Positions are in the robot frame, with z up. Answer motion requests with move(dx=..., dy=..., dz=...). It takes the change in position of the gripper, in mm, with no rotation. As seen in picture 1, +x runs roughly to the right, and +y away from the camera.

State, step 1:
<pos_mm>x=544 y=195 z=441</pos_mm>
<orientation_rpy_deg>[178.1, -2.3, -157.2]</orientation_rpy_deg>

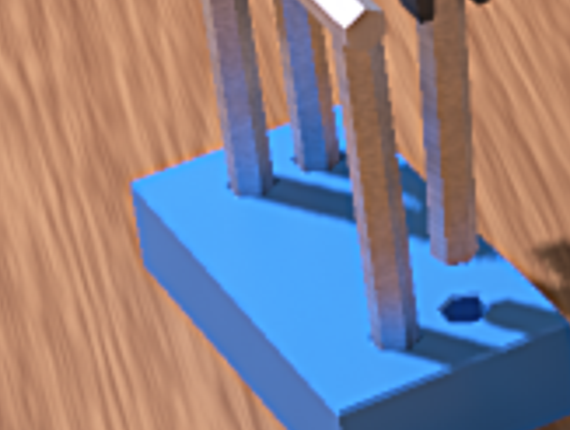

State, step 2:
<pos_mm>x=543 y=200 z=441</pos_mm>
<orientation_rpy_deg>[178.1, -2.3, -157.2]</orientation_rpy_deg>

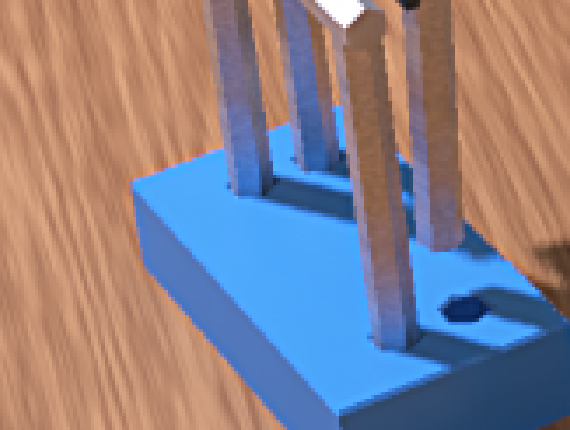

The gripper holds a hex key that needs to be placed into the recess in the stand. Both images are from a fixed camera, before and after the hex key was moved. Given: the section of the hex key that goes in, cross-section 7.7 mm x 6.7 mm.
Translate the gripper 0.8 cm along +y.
move(dx=0, dy=8, dz=0)
